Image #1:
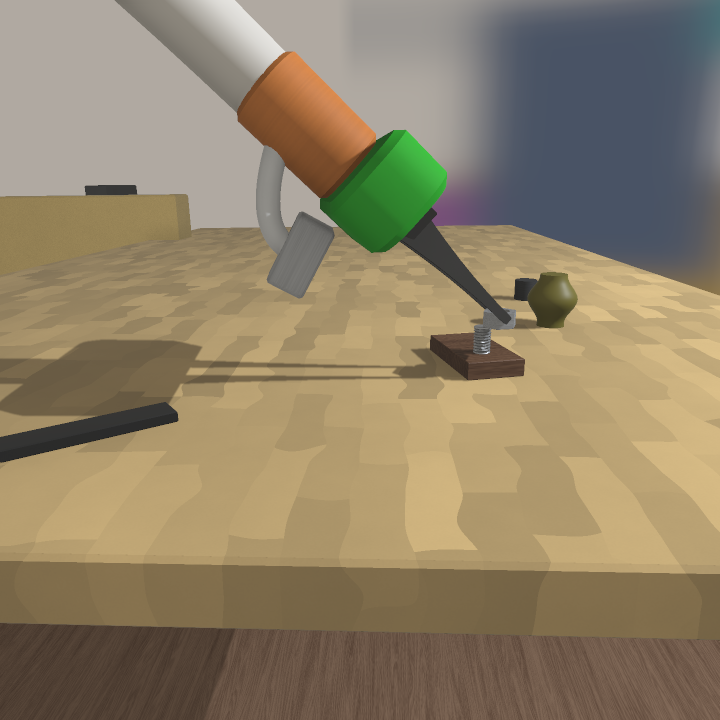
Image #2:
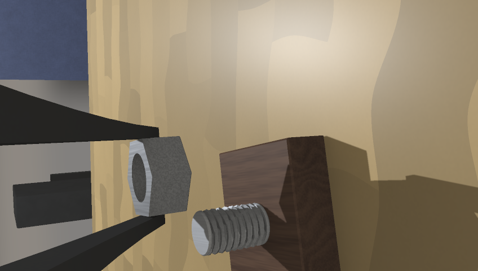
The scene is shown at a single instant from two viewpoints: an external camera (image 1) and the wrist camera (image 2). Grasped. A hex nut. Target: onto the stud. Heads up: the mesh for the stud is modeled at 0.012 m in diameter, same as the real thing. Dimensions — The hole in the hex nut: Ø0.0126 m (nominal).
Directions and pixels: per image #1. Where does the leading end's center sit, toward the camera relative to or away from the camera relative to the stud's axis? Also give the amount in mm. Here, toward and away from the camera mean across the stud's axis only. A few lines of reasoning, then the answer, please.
Image #1: leading end at [499, 326], stud at [482, 326]
Image #2: leading end at [176, 173], stud at [199, 233]
Let g be the gap along the axis, d the offset away from image #1's camera, and s the offset to the right in image #1
s ≈ 10.5 mm
In image #1 it looks 0.3 mm out along the axis: 0.97 g + 0.23 d = 0.3
In image #2 it looks -16.5 mm across the axis (down is positive): 0.85 d - 0.52 s = -16.5
Solving: g = 3.4 mm, d = -13.0 mm
Final answer: 13.0 mm toward
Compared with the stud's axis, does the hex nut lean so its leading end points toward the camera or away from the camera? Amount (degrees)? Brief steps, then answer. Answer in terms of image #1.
If it were straight, the hex nut would be seen about 77° from end-on
It's seen about 77° from end-on
Its tail end leans 77 - 77 = 0°
Final answer: 0°
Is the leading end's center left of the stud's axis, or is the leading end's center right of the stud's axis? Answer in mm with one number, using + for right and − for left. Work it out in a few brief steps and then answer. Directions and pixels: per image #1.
Leading end at [499, 326], stud at [482, 326]
Gap along the axis ≈ 3.4 mm
Pushed straight on, it lands at [498, 331]
Its miss has a component of 16.3 px right
Scale that way ≈ 1.55 px/mm
Offset = 16.3 / 1.55 = 10.5 mm
Final answer: 10.5
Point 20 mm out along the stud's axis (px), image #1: [484, 296]
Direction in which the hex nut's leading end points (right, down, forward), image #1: [0.01, 0.96, 0.27]
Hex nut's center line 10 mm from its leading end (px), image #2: [139, 177]
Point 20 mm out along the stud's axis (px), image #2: [122, 246]
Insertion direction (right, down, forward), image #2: [0.87, -0.05, 0.49]
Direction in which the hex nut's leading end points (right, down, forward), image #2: [0.87, -0.06, 0.49]
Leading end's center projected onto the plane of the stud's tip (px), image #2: [187, 172]
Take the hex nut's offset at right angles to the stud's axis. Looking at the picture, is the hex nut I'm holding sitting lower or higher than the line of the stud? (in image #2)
higher
